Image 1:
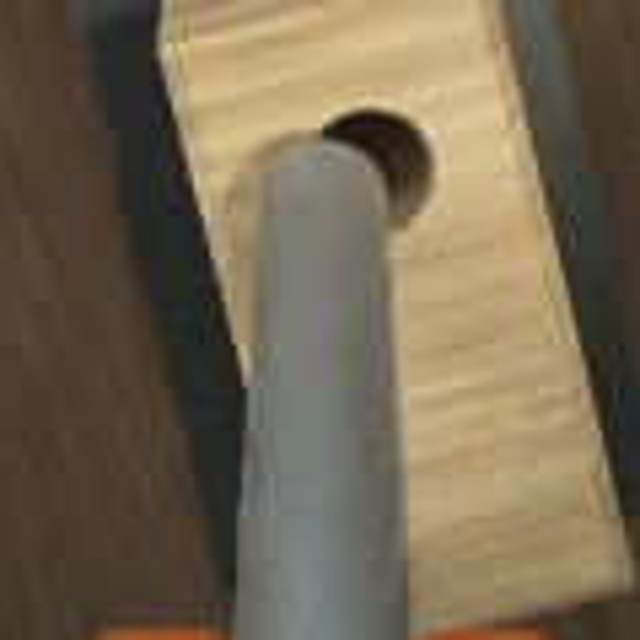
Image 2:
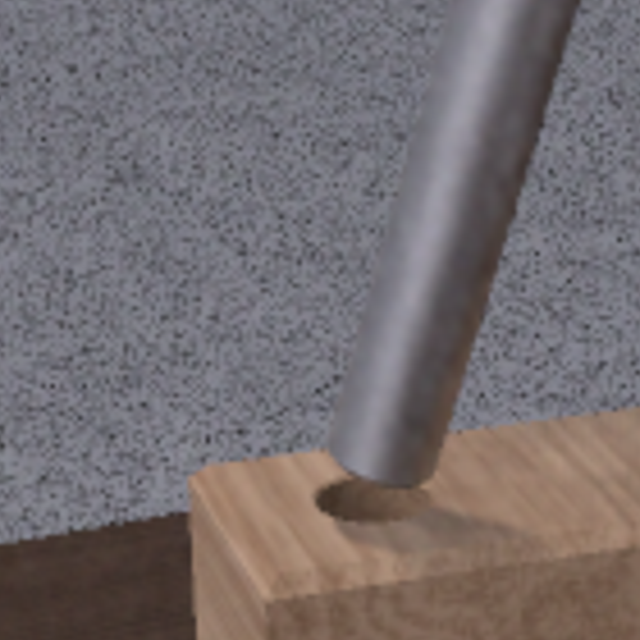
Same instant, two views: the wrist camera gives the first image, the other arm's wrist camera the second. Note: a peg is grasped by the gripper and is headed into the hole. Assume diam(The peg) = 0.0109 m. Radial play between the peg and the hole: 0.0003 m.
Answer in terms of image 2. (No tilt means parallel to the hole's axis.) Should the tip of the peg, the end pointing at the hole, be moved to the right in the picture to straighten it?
Yes
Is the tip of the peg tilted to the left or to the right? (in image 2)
The tip is tilted to the left.
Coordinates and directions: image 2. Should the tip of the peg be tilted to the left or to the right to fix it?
The tip should be tilted to the right.
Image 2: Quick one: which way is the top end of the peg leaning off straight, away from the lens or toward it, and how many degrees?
Toward the lens, 3°
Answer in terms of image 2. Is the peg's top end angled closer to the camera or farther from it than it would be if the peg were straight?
It's angled closer to the camera.
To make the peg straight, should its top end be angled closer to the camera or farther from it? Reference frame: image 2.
It should be angled farther from the camera.
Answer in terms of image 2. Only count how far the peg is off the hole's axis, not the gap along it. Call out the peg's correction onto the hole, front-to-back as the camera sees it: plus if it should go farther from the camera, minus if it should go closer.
+4.5 mm
